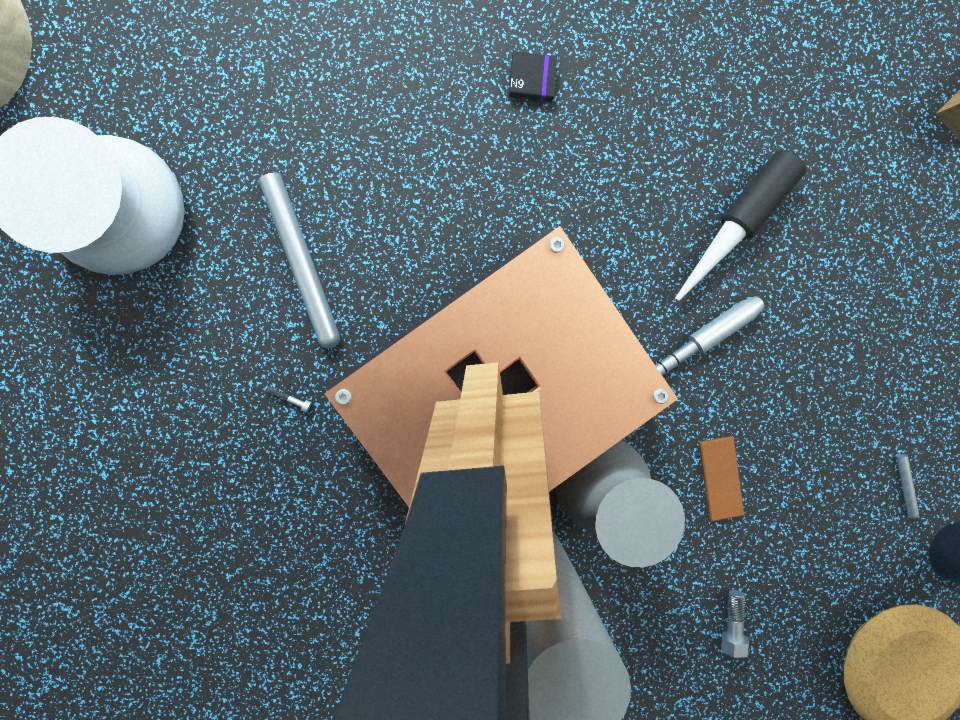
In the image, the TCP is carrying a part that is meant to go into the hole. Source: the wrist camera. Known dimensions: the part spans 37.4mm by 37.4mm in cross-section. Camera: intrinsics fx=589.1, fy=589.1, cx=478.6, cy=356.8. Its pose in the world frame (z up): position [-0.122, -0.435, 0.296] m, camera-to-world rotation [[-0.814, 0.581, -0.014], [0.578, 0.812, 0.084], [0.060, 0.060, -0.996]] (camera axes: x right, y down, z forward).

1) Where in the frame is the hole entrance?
(489, 401)
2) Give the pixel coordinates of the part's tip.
(489, 409)
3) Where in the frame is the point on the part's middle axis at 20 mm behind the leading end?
(487, 437)
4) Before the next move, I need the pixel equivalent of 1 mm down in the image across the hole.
2.5
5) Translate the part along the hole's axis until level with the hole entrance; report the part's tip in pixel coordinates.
(484, 400)
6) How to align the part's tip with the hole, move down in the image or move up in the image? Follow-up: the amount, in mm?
0.6 mm down
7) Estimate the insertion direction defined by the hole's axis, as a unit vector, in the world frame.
[0.00, 0.00, -1.00]
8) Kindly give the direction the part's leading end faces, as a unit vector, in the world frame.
[-0.28, -0.21, -0.93]
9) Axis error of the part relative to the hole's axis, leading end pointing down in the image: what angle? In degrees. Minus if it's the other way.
-20
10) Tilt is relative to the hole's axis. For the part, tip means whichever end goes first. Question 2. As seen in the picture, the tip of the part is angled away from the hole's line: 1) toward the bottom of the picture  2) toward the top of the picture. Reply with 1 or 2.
2
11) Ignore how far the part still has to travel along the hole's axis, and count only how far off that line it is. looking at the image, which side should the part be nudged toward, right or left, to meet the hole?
right
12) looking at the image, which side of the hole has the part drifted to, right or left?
left
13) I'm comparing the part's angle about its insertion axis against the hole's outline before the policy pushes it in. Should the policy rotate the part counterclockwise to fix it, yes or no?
Yes.
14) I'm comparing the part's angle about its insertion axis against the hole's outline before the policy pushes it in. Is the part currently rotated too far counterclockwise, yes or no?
No.
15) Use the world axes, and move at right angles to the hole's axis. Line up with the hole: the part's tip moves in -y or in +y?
+y
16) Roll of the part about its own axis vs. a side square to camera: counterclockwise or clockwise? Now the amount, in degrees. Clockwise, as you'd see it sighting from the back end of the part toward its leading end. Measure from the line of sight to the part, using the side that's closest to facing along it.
11° counterclockwise
